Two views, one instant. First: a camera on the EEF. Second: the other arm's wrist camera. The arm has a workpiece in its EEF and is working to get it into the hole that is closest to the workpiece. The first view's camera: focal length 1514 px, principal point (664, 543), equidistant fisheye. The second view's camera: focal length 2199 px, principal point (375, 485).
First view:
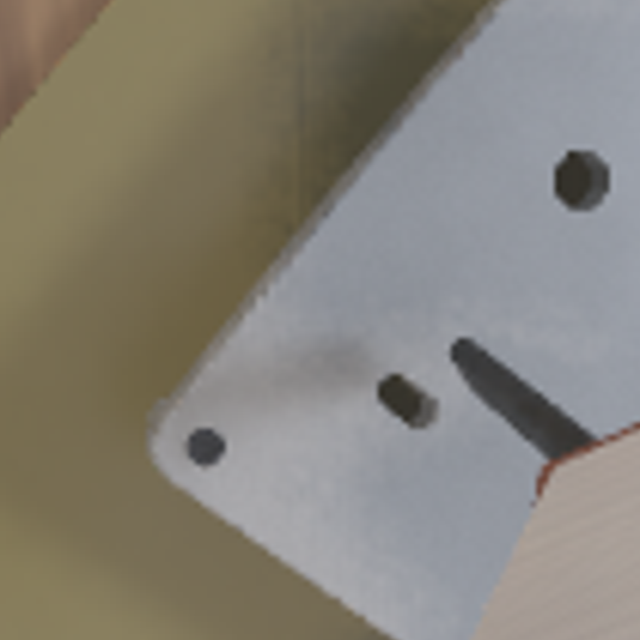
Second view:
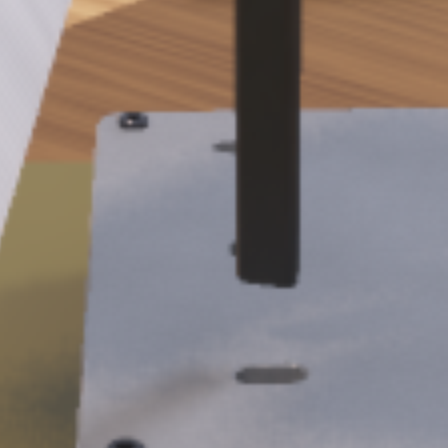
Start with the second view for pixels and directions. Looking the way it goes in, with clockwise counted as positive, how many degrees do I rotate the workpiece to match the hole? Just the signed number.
-17.0

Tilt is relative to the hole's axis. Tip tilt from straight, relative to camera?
7.7° away from the camera.

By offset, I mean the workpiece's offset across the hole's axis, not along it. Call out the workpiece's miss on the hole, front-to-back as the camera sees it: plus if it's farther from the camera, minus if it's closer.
+7.1 mm
